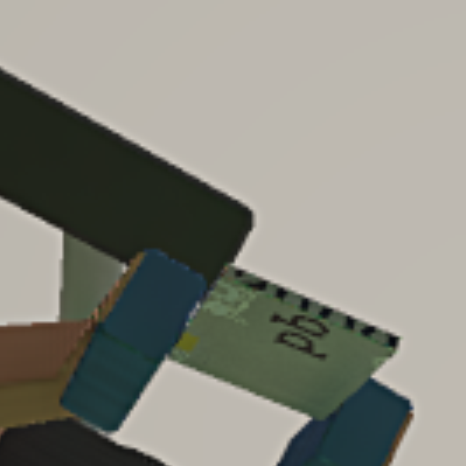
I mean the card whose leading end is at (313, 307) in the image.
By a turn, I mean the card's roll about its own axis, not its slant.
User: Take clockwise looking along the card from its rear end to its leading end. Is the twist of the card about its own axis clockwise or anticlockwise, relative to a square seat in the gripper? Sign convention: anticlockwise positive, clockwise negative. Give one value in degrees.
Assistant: -9

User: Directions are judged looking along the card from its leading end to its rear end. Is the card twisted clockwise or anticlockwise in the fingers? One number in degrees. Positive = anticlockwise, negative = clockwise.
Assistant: 9

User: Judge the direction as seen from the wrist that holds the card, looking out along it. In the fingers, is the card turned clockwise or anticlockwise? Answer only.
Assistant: Clockwise
